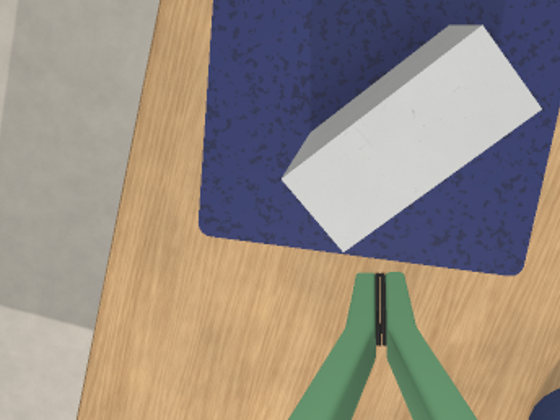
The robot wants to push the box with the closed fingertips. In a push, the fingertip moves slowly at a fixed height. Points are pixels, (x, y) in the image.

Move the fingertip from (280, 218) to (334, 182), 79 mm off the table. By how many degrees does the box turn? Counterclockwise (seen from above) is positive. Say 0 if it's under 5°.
0
